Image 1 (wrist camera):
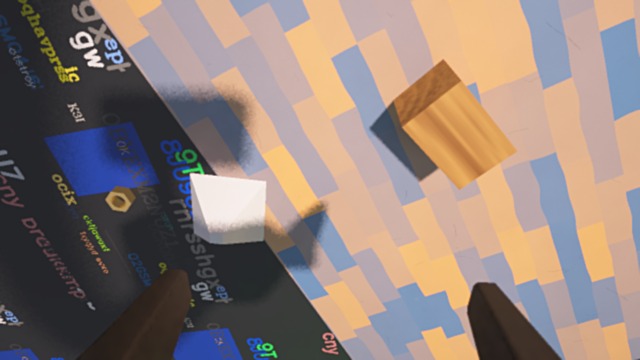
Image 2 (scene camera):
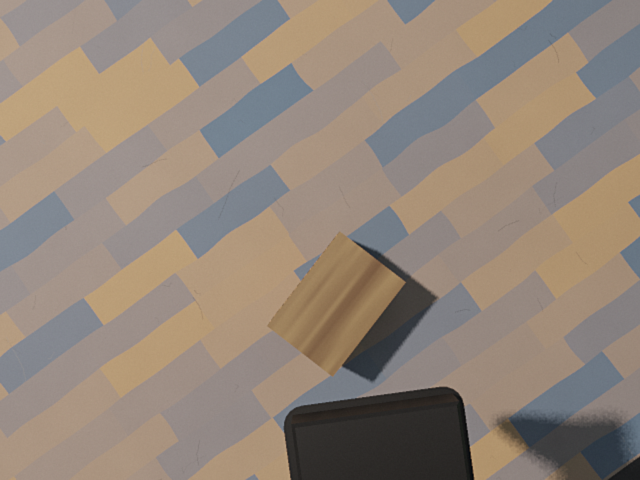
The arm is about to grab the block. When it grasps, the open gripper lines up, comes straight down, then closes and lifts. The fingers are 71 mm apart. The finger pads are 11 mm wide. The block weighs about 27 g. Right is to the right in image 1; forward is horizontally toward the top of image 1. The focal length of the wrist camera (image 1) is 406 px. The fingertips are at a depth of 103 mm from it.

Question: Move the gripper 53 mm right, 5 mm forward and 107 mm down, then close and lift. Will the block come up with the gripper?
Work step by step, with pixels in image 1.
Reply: Open fingertips: [372, 112] and [525, 116]
Their height above the table: 17 mm
Way in: clear.
The fingers overlap it by 17 mm from their tips.
Width at the pads: 48 mm
Once gripped, the pads press on it about 10° from head-on.
Weight: about 27 g
Center of mass: [451, 123], 6 mm horizontally from the middle of where it's gripped
The pads can hold that.
Answer: Yes
